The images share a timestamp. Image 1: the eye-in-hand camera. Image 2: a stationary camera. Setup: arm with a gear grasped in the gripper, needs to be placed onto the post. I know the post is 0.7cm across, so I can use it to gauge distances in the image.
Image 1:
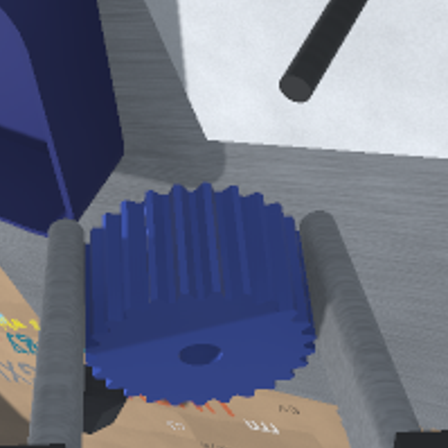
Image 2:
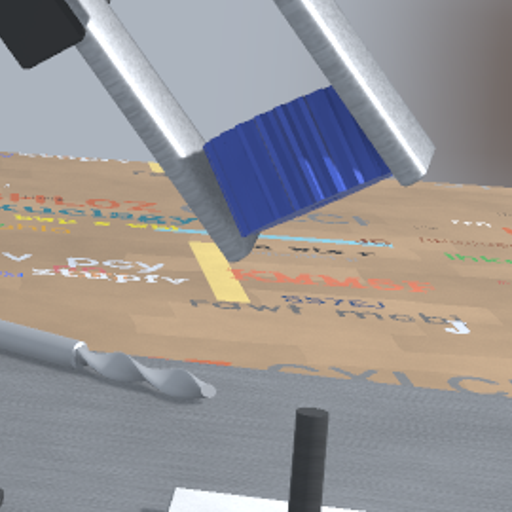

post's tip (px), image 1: [295, 89]
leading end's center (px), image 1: [191, 251]
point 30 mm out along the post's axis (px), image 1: [229, 197]
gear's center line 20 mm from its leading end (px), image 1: [200, 350]
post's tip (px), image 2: [312, 412]
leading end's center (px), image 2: [325, 202]
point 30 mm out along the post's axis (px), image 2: [324, 272]
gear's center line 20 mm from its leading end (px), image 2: [286, 114]
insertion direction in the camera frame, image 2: [-0.07, 1.00, 0.05]
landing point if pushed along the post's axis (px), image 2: [308, 414]
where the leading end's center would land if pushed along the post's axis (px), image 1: [295, 80]
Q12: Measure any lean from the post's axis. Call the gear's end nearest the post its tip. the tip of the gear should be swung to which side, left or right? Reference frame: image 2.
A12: left
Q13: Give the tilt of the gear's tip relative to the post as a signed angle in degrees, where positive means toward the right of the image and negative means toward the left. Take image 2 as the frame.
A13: +29°
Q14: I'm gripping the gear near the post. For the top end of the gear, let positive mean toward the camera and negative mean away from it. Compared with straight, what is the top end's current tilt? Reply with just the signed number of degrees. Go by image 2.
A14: -12
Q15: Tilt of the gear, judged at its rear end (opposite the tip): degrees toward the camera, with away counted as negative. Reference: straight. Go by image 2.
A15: -12°
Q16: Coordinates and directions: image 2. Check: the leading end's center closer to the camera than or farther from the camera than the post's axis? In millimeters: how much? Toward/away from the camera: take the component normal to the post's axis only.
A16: closer, 2.2 mm
